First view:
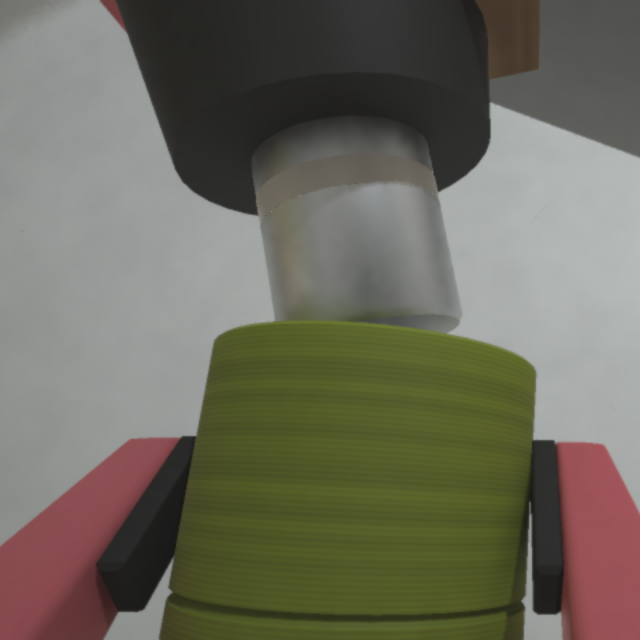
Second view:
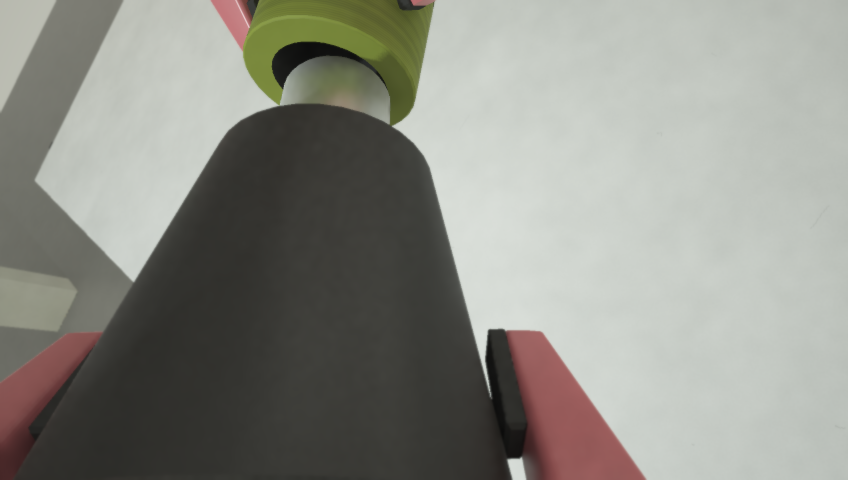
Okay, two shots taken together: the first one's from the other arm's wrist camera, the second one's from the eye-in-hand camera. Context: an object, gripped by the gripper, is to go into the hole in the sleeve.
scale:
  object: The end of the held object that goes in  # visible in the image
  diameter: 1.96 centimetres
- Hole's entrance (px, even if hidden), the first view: [382, 361]
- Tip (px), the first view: [375, 338]
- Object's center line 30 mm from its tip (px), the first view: [330, 90]
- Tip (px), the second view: [337, 98]
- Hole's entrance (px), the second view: [330, 84]
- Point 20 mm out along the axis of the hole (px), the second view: [305, 177]
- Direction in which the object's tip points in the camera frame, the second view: [-0.01, -0.83, 0.55]
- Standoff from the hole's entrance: 3 mm
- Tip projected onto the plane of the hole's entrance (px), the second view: [341, 86]
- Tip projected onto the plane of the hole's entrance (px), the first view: [372, 363]
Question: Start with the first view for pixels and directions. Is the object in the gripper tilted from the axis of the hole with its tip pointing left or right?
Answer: Right
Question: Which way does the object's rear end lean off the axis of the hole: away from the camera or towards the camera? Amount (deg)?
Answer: Towards, 1°
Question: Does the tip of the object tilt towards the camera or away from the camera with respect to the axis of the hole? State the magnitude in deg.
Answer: Away, 1°
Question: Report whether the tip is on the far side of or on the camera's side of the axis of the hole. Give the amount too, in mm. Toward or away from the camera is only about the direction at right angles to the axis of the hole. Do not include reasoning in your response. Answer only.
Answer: Far side, 2 mm
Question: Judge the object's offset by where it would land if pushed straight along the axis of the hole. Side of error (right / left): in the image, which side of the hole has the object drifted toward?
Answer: Left
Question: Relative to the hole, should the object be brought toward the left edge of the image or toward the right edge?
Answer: It should be brought toward the right edge.
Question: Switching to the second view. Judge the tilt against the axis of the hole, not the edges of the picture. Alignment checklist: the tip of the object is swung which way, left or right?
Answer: left
